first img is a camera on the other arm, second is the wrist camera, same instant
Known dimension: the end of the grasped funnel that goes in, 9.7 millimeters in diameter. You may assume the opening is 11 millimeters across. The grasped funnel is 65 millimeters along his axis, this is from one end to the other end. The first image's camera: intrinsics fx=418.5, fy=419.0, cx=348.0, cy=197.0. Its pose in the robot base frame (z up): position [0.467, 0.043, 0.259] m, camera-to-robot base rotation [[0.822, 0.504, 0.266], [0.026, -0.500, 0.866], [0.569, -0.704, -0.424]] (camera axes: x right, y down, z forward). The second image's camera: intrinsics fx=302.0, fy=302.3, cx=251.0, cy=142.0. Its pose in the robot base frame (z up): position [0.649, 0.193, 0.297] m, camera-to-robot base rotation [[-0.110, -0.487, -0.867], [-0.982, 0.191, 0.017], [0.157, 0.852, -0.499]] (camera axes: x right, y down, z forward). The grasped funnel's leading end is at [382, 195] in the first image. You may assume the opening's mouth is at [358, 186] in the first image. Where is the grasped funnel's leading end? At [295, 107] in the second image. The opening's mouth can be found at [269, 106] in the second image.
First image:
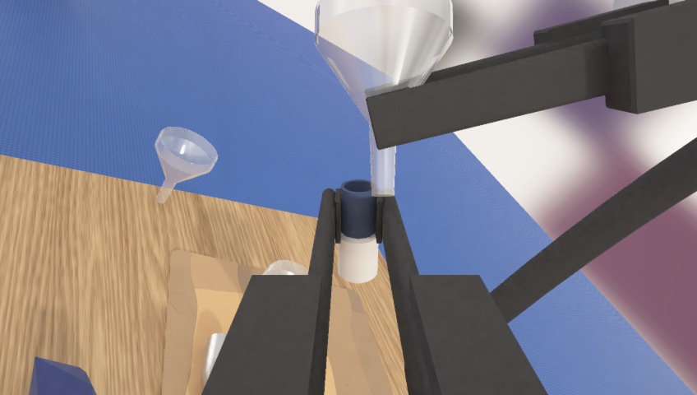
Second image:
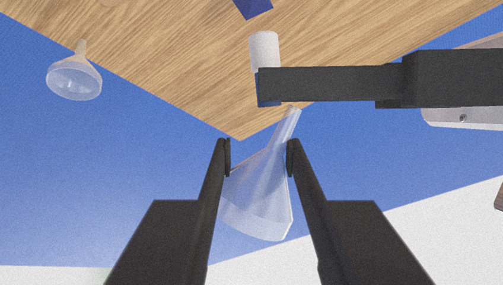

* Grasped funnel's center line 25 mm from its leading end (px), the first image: [382, 125]
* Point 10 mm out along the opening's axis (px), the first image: [358, 161]
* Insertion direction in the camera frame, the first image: [0.00, 0.91, 0.42]
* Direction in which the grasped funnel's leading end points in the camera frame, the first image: [-0.01, 1.00, -0.10]
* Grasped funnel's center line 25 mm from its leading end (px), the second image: [275, 149]
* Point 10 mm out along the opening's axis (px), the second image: [271, 124]
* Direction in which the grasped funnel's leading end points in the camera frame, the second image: [0.42, -0.91, -0.08]
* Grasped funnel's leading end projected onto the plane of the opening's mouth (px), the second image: [294, 103]
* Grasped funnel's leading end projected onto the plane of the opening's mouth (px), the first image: [382, 201]
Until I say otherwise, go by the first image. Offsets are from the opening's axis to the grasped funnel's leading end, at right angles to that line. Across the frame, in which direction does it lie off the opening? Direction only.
right
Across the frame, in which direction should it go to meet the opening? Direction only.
left
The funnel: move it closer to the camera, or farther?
Farther
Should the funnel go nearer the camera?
No
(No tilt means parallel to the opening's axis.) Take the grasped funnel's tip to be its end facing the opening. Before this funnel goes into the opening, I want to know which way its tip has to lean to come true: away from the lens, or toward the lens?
Away from the lens
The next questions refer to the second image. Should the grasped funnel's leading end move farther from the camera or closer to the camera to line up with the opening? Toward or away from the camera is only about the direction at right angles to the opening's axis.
Farther
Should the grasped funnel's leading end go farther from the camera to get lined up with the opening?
Yes
